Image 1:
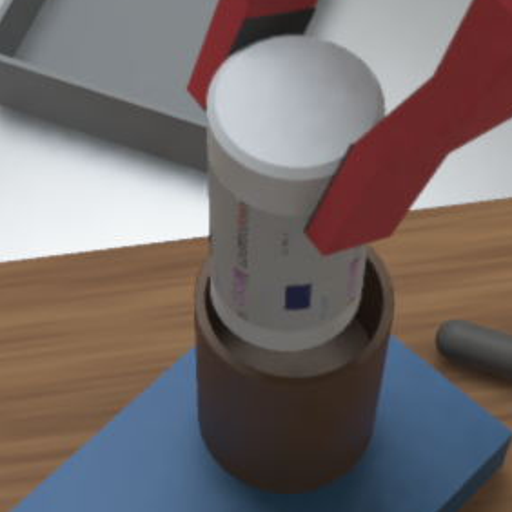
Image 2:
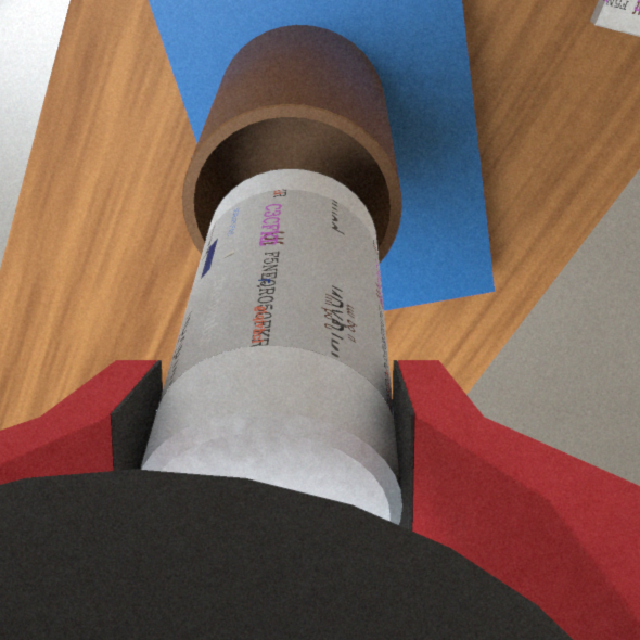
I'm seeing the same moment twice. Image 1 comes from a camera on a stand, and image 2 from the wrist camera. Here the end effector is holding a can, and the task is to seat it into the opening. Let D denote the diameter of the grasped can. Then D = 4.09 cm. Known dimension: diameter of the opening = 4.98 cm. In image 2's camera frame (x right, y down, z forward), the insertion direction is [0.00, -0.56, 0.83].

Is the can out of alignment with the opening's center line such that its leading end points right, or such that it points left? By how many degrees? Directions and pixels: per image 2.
0°
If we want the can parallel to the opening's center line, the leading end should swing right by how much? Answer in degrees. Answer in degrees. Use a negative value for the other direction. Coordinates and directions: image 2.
0
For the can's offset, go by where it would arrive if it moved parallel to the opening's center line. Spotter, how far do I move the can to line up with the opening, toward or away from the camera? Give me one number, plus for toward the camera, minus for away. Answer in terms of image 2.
+3.6 mm
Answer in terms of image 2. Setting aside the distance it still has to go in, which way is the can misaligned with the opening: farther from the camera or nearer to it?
Farther
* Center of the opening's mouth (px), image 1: (294, 298)
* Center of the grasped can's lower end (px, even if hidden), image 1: (285, 288)
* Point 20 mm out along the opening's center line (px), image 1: (296, 260)
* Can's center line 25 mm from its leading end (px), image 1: (288, 239)
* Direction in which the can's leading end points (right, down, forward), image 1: [-0.02, 0.45, 0.89]
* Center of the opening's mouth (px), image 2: (292, 211)
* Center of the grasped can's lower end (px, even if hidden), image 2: (293, 242)
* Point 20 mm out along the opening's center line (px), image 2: (288, 251)
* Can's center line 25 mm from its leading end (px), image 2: (288, 300)
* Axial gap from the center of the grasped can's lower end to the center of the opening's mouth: 9.2 mm
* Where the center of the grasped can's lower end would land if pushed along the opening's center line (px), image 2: (295, 223)
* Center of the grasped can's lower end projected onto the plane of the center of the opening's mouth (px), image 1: (284, 305)
